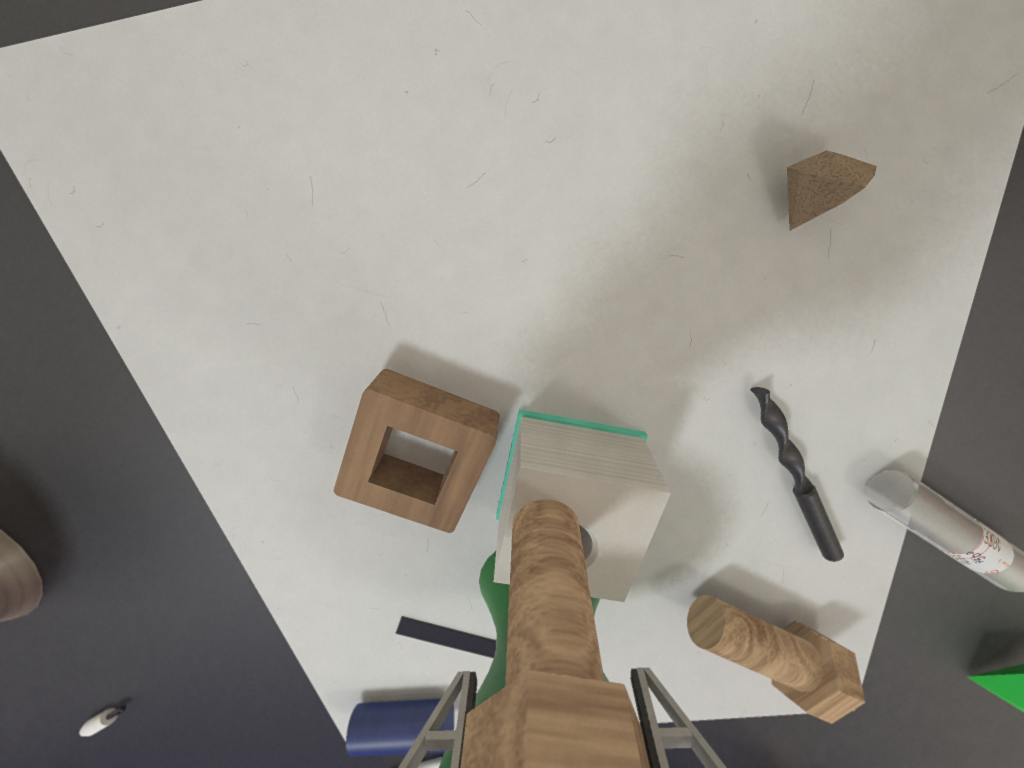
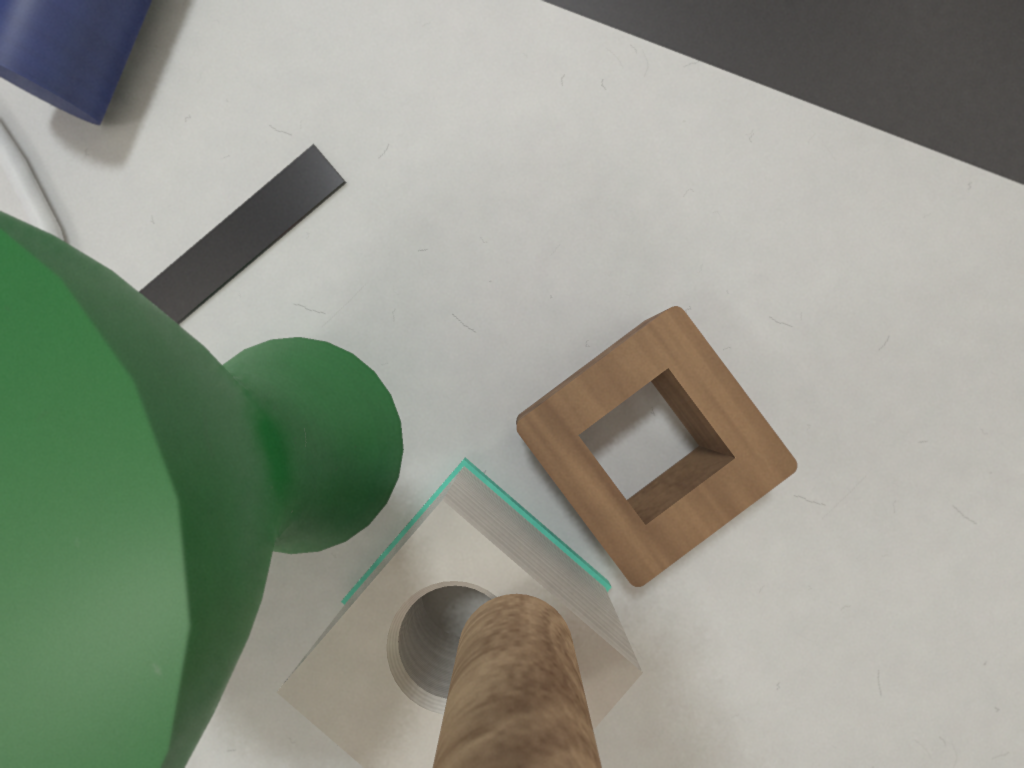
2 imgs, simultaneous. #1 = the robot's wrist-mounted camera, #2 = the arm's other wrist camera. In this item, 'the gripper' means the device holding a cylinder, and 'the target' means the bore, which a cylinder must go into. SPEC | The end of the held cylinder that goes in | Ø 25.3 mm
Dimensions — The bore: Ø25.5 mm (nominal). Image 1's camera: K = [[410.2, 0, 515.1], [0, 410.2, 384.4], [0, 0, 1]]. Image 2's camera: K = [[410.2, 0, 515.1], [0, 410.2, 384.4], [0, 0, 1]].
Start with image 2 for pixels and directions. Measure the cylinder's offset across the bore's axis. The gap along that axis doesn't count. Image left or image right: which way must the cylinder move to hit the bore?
Image left
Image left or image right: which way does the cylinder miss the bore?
Image right
